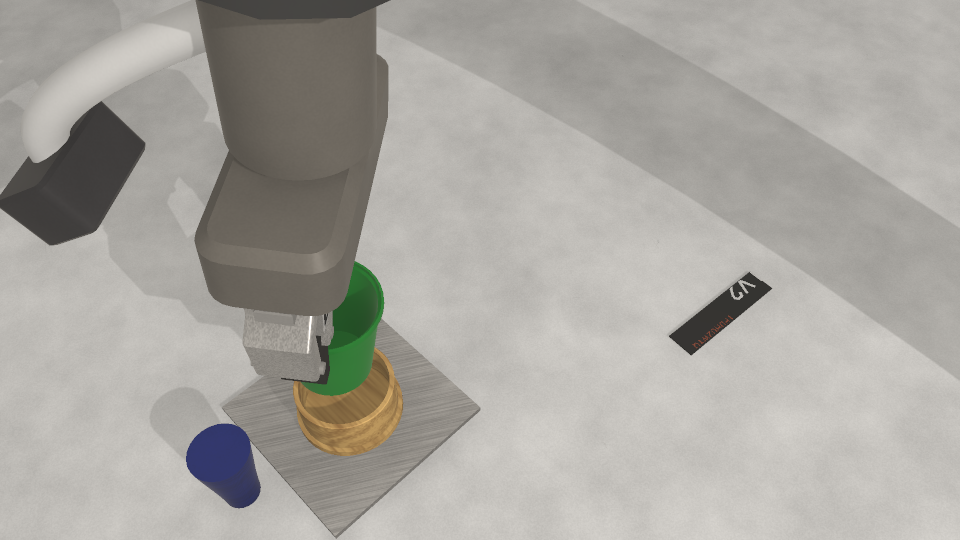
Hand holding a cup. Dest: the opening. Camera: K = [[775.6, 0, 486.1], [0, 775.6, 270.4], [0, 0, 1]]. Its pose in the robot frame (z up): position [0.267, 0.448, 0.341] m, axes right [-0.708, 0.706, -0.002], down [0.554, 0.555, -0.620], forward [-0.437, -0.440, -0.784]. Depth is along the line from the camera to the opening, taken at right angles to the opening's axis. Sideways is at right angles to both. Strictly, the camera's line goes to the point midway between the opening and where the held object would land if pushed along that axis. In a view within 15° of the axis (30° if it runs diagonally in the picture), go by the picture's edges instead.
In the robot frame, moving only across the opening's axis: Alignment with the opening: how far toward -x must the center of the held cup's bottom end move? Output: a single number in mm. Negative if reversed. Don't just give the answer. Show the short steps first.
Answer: Move to the right ≈ 1.7 mm, along [-0.91, 0.42, 0.00]
Move away from the viewer ≈ -4.1 mm, along [-0.42, -0.91, 0.00]
x: 1.7 × -0.91 + -4.1 × -0.42 = 0.2 mm
Answer: -0.2

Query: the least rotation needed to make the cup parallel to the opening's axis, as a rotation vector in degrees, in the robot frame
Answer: [3, 3, 0]

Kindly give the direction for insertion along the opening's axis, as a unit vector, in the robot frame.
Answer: [0.00, 0.00, -1.00]

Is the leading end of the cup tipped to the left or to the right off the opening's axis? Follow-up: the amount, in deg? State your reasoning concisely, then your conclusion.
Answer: Leading end at (333,362)
10 mm back along its center line: (331,350)
If it were straight, that would be at (330,350)
The difference has a component of 1.5 px to the right
At about 2.31 px/mm, that's 1.5 / 2.31 = 0.6 mm
Its tail end leans asin(0.6 / 10) = 3° that way, so its leading end points to the left
Answer: 3 deg left

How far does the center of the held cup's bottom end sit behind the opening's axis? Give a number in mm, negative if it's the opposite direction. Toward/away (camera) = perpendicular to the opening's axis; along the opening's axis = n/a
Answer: 4.1

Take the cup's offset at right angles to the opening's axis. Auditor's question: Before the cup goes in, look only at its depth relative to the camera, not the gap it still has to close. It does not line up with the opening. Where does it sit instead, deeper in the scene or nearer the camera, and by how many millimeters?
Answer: Deeper in the scene, 4.1 mm

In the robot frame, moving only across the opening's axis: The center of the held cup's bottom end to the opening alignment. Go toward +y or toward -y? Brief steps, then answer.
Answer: Move to the right ≈ 1.7 mm, along [-0.91, 0.42, 0.00]
Move away from the viewer ≈ -4.1 mm, along [-0.42, -0.91, 0.00]
y: 1.7 × 0.42 + -4.1 × -0.91 = 4.4 mm
Answer: +y

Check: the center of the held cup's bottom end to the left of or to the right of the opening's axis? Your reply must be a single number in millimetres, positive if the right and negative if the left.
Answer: -1.7

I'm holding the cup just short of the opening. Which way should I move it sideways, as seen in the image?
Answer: Right.
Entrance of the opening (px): (343,382)
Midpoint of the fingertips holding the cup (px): (320,317)
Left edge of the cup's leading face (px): (295,372)
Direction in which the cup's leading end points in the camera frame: [-0.07, 0.62, 0.79]
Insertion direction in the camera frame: [0.00, 0.62, 0.78]
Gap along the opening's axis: 13.0 mm
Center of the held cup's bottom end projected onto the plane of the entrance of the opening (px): (338,376)
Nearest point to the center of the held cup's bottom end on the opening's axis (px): (339,368)
